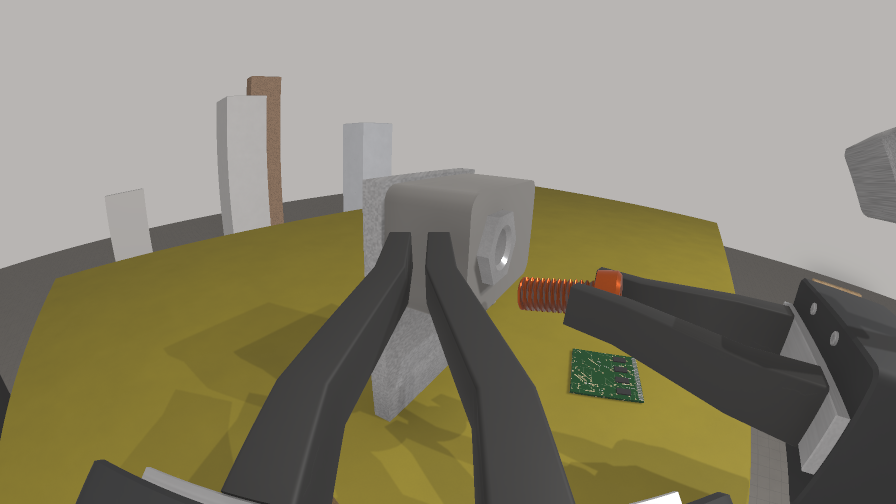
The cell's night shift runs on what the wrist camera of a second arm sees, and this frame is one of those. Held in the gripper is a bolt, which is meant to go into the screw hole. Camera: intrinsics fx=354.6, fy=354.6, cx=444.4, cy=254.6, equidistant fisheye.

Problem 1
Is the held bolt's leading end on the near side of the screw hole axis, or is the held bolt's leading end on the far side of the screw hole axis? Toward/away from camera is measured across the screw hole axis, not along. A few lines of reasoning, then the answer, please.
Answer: Tip at [522, 293], screw hole at [503, 247]
Gap along the axis ≈ 11.7 mm
Pushed straight in, it lands at [499, 287]
Its miss has a component of 4.3 px to the far side
Scale that way ≈ 0.66 px/mm
Offset = 4.3 / 0.66 = 6.5 mm
Answer: Far side
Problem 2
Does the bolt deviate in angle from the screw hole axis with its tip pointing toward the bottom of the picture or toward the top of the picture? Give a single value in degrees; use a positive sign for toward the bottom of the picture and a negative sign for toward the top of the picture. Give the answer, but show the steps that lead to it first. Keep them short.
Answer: Tip at [522, 293]
20 mm back along its center line: [564, 296]
If it were straight, that would be at [564, 303]
The difference has a component of 7.0 px toward the top of the picture
At about 2.24 px/mm, that's 7.0 / 2.24 = 3.1 mm
Its tail end leans asin(3.1 / 20) = 9° that way, so its tip points toward the bottom of the picture
Answer: 9
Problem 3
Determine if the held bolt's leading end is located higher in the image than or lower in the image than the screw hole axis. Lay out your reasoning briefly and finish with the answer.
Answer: Tip at [522, 293], screw hole at [503, 247]
Gap along the axis ≈ 11.7 mm
Pushed straight in, it lands at [499, 287]
Its miss has a component of 40.2 px toward the bottom of the picture
Scale that way ≈ 2.15 px/mm
Offset = 40.2 / 2.15 = 18.7 mm
Answer: Lower
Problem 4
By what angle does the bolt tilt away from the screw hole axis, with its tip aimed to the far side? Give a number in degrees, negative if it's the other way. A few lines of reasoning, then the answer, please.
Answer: If it were straight, the bolt would be seen about 76° from end-on
It's seen about 71° from end-on
Its tail end leans 76 - 71 = 5° to the near side, so its tip points to the far side
Answer: 5
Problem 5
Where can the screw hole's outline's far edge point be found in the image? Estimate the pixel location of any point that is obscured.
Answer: [509, 249]
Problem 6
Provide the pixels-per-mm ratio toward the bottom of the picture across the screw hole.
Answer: 2.2
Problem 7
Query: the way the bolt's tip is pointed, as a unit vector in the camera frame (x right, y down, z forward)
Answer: [-0.85, -0.03, 0.52]
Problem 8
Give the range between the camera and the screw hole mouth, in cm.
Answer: 16.3 cm
